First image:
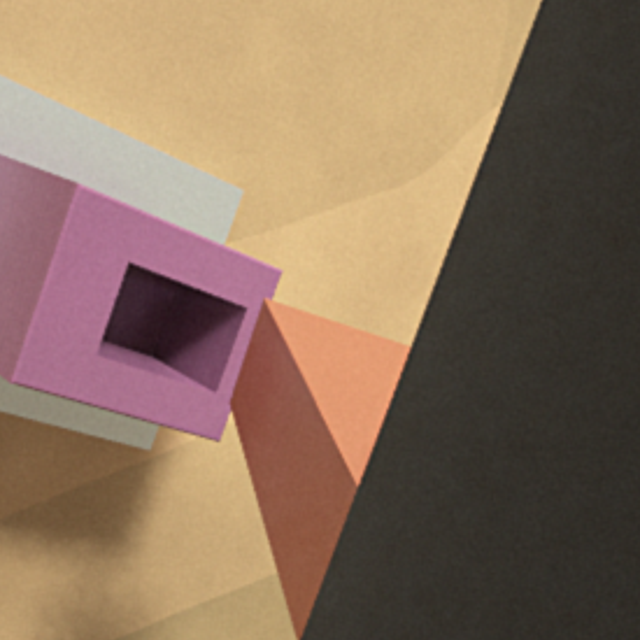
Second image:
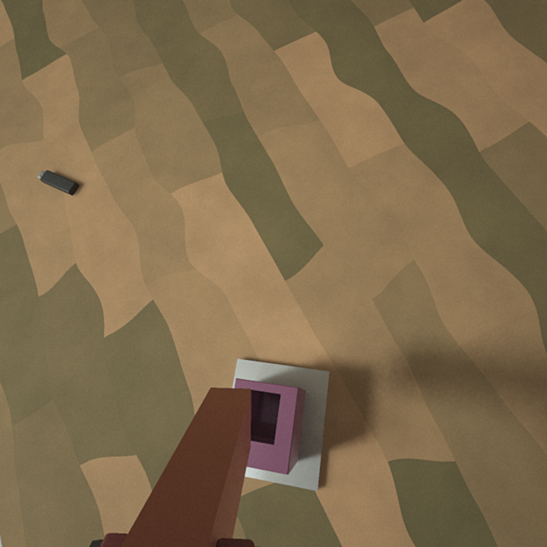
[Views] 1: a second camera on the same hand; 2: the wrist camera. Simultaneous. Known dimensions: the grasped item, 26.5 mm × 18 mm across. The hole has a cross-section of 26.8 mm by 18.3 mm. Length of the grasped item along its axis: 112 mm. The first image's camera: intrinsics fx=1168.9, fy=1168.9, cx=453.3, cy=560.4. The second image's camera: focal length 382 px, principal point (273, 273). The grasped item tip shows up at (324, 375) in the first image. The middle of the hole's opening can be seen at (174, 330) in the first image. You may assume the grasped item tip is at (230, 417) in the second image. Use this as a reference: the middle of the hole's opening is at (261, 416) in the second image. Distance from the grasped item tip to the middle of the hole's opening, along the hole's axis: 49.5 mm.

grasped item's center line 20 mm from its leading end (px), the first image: (345, 414)
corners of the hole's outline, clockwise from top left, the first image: (128, 261), (247, 307), (216, 393), (95, 355)
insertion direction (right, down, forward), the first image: [-0.62, -0.37, 0.69]
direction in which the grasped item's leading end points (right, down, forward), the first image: [-0.25, -0.42, 0.87]
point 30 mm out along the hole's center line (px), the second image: (250, 418)
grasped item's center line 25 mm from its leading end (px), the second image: (220, 446)
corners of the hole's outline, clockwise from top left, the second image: (249, 389), (280, 394), (274, 445), (241, 439)
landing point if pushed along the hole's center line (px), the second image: (253, 414)
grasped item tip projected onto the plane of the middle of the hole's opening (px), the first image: (184, 308)
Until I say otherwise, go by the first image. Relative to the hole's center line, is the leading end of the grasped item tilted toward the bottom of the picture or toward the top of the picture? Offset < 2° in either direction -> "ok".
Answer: up
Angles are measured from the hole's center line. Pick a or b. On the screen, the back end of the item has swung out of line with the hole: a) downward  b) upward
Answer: a
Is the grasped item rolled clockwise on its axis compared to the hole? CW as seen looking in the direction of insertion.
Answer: no
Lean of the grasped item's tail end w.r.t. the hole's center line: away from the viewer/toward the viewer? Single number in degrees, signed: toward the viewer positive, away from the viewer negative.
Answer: 21
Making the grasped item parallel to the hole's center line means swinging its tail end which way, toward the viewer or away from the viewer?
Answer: away
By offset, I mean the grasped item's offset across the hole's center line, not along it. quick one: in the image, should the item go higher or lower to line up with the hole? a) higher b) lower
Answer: b
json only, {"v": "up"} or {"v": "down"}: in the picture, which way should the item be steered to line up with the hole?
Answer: {"v": "down"}
